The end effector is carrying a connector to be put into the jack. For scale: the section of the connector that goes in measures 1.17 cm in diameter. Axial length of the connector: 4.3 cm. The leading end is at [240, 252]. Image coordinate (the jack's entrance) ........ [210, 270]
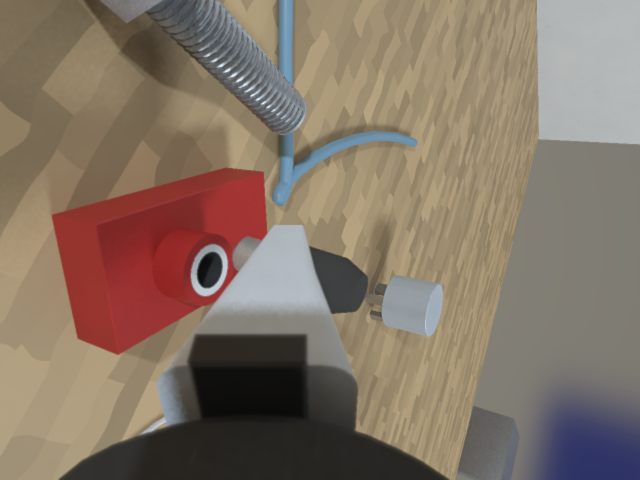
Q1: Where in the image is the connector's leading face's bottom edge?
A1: [236, 264]
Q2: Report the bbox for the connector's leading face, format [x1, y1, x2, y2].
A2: [232, 240, 247, 264]
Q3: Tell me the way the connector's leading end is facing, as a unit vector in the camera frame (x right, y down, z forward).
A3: [-0.87, -0.27, 0.41]
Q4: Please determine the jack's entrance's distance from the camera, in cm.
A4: 16.2 cm
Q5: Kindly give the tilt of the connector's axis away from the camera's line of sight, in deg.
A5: 58
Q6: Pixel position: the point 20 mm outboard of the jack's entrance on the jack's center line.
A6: [259, 282]
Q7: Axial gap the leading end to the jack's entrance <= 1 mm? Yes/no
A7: No
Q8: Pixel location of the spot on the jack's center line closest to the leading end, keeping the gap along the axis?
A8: [225, 273]
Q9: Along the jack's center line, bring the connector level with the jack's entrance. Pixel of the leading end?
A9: [224, 249]
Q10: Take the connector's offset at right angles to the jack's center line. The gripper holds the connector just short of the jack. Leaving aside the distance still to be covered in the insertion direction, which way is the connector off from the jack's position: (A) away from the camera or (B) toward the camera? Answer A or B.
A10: A
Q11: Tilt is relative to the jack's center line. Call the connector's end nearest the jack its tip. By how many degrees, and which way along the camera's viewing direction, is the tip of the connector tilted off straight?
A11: 5° toward the camera
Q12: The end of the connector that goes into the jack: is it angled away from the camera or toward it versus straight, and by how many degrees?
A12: Toward the camera, 5°
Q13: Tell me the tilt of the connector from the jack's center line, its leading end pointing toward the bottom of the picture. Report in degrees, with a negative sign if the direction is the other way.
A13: -6
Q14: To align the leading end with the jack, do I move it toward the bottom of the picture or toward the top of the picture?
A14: Down
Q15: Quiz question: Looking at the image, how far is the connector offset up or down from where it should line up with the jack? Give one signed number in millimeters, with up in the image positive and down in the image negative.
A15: +8 mm
